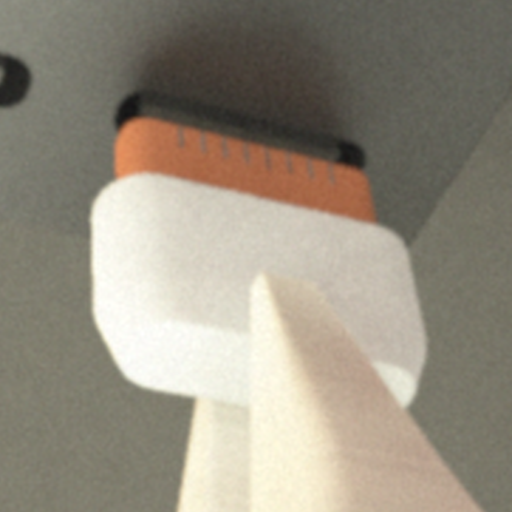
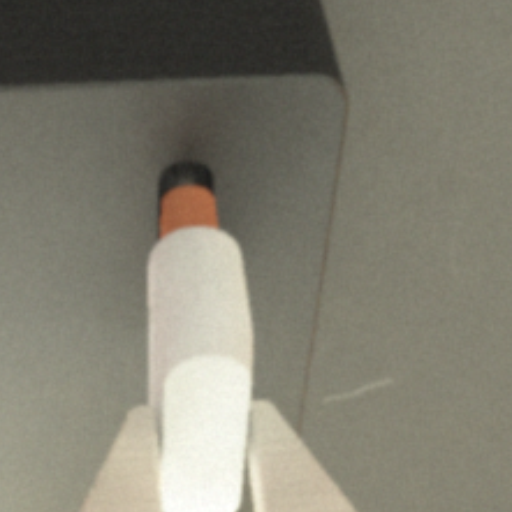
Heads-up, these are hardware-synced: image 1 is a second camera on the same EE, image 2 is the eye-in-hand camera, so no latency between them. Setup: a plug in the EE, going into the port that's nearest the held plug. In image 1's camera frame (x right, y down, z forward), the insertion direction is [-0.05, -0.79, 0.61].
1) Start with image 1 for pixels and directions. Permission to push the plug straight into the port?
Yes. It's lined up and straight, so push it straight in.

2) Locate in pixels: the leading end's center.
(244, 166)

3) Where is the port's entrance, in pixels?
(242, 141)

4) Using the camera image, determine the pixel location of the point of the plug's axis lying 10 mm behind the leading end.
(251, 225)

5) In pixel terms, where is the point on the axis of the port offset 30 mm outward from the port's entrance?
(264, 327)

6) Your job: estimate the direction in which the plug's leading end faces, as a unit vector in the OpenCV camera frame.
[-0.06, -0.79, 0.61]

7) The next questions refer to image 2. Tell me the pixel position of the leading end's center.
(185, 276)

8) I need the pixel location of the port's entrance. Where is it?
(184, 253)

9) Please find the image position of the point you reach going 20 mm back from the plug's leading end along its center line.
(196, 376)

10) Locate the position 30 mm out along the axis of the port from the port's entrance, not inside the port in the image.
(201, 405)

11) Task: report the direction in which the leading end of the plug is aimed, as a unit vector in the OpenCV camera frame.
[-0.05, -0.79, 0.61]

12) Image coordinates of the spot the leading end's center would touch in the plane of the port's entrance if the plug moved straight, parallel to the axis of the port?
(183, 254)

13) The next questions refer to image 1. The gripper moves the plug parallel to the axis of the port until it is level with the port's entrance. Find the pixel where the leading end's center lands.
(241, 140)
